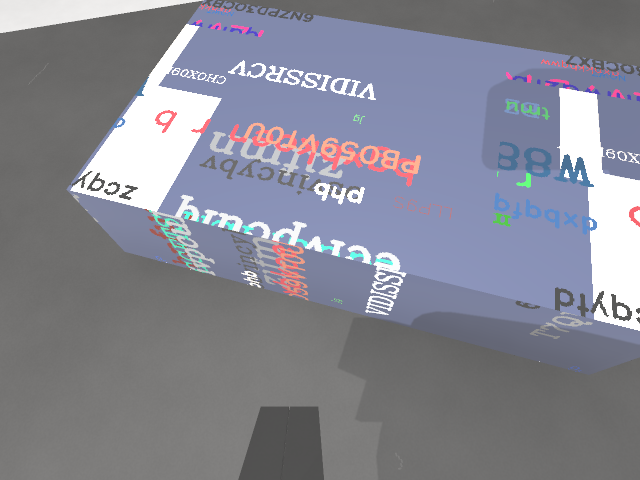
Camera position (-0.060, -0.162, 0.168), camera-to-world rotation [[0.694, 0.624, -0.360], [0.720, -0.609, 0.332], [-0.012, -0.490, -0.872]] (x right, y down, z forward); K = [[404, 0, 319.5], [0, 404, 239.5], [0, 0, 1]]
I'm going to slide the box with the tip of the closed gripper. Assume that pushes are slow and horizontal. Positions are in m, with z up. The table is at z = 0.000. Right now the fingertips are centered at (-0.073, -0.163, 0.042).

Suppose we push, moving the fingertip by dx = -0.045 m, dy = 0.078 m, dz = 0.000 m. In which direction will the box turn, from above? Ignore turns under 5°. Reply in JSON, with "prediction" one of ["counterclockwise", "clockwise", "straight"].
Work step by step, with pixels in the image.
The push goes from (290, 429) to (363, 183).
In the image, it goes mostly up.
The center of mass is at (373, 162). Projected to the push's height, it's at (377, 135).
The push's line passes through the center of mass.
Pushing up, through the center of mass, slides it with almost no turn.
Answer: {"prediction": "straight"}
